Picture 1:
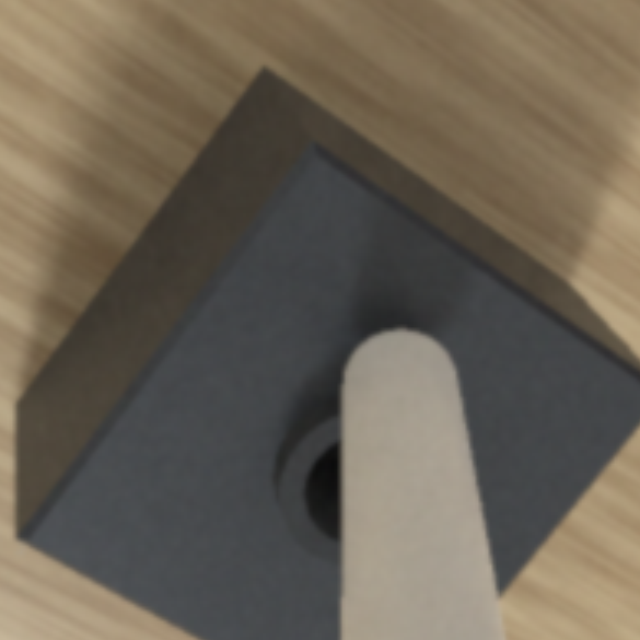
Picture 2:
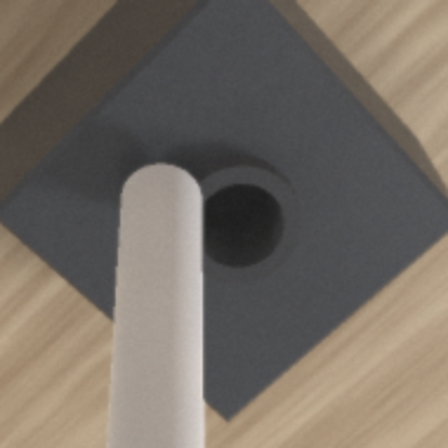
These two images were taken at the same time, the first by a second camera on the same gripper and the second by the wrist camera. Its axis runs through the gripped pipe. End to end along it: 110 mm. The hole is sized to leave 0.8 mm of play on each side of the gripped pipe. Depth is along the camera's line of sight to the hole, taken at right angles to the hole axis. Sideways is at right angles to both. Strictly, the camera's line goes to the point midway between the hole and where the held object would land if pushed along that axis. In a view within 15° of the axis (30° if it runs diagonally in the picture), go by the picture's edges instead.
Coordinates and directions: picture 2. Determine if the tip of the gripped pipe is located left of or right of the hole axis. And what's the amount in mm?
left, 10 mm

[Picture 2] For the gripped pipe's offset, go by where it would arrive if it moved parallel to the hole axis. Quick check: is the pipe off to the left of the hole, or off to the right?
It's off to the left.

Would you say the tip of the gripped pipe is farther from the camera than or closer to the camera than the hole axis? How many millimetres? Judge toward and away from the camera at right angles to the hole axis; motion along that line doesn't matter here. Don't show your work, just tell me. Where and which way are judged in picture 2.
closer, 7 mm

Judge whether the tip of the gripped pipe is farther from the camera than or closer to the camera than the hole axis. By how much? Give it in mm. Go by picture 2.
closer, 7 mm

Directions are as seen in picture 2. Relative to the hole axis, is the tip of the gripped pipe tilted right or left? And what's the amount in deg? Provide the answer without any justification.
right, 7°

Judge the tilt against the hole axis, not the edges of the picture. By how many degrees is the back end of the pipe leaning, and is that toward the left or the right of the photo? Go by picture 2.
7°, toward the left.

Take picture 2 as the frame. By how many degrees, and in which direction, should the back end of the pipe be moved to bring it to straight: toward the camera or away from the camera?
9°, toward the camera

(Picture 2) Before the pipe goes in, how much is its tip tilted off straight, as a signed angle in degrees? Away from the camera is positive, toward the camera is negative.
-9°
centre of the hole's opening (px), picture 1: (366,489)
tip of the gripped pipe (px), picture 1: (400,384)
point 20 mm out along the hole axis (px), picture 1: (408,586)
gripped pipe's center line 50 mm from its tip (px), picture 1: (421,621)
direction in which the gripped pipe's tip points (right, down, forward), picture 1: [0.00, -0.29, 0.96]
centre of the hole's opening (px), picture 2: (240,226)
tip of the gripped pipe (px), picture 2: (161,199)
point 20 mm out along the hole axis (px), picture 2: (257,286)
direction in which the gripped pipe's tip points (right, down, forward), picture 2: [0.00, -0.73, 0.69]
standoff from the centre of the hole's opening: 1 mm
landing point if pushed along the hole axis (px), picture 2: (160,196)
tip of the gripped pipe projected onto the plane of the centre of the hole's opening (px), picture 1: (397,379)

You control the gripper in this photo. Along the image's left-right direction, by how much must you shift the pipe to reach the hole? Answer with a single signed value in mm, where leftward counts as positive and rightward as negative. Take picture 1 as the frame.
+8 mm

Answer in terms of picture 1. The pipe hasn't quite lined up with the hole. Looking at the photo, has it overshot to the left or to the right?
It has overshot to the right.
